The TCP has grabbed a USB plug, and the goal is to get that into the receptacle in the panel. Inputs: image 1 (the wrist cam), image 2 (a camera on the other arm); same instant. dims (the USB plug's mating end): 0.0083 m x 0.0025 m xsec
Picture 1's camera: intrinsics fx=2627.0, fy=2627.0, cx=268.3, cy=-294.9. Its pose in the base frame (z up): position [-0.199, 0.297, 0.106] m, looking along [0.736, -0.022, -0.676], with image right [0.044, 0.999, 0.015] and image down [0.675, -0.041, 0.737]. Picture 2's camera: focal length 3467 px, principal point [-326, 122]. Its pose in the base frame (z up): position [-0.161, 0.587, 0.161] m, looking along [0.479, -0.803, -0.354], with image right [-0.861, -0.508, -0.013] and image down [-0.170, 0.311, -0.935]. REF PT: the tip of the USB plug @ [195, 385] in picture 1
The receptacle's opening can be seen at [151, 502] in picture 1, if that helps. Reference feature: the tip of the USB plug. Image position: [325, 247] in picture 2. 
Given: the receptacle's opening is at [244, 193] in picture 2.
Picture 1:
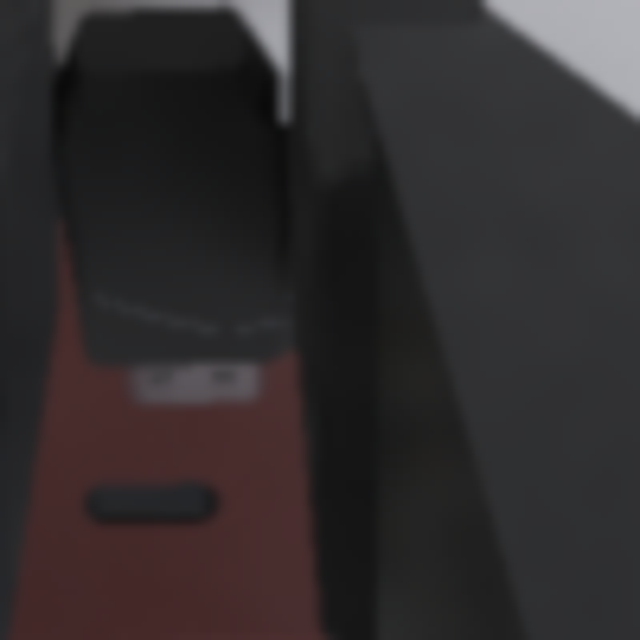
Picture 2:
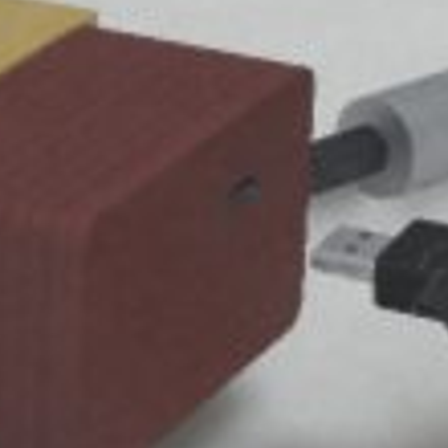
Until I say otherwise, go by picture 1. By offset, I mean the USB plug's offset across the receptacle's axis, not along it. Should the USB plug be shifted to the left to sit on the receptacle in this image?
Yes
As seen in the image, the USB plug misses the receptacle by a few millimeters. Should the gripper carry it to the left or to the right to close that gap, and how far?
To the left, 3 mm
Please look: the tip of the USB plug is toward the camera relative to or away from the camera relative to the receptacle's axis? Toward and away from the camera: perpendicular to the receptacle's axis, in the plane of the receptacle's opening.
away
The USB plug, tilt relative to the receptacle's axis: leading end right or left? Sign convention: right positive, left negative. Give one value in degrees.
1.9
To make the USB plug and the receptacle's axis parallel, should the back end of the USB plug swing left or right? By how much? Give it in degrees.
right, 1.9°
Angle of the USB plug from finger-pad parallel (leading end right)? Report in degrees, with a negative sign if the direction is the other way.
1.9
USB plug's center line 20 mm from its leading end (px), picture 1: [177, 202]
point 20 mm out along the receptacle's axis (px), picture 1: [142, 341]
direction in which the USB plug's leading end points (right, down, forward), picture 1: [0.03, 0.68, 0.73]
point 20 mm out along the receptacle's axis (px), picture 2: [435, 233]
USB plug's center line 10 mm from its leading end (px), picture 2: [423, 268]
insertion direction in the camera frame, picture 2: [-0.83, -0.19, 0.52]
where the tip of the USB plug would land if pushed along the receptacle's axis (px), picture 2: [230, 226]
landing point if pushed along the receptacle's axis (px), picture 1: [197, 463]
